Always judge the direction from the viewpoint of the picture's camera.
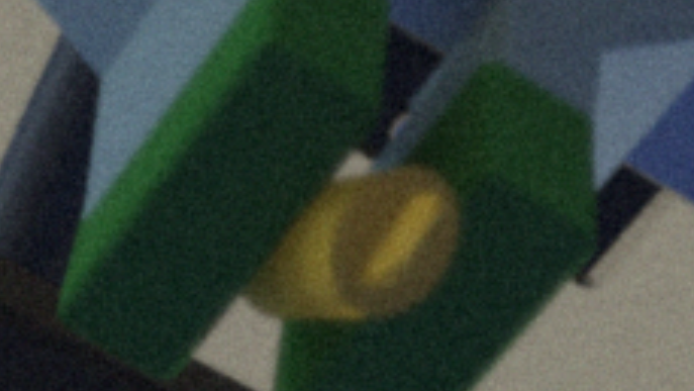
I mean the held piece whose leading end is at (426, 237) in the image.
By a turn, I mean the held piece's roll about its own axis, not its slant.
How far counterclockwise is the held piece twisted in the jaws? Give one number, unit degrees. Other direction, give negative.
-5

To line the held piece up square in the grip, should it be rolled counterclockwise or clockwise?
counterclockwise
